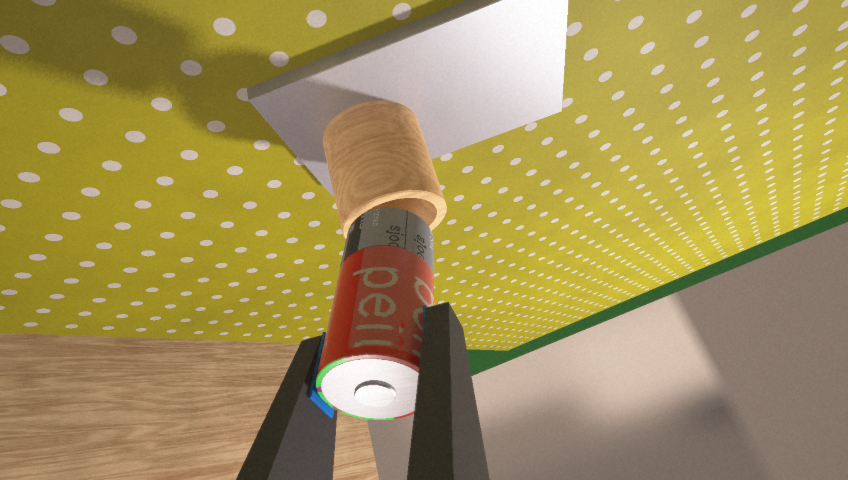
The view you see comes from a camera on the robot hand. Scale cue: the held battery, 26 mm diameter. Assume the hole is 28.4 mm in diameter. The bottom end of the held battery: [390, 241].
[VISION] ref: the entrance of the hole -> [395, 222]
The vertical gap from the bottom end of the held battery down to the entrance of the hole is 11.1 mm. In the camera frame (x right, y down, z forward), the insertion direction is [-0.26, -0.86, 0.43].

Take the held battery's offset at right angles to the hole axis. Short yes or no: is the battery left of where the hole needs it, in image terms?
Yes
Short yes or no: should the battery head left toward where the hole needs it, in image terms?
No
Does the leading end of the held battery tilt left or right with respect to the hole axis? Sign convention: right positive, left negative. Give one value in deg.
13
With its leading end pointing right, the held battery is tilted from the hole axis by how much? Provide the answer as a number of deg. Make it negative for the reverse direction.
13
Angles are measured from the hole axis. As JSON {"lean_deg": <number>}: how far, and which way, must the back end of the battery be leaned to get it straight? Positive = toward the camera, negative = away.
{"lean_deg": -25}
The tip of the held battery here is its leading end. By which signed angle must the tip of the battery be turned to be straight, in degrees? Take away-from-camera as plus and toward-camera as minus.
-25°
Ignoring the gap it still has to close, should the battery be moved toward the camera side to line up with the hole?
No
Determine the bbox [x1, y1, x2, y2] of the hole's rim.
[352, 197, 436, 243]
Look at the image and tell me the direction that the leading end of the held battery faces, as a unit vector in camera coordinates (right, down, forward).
[0.01, -0.65, 0.76]
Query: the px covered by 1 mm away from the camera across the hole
1.5
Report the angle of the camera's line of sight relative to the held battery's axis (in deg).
41°
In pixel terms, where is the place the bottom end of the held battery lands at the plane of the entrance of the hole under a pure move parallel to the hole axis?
[382, 210]
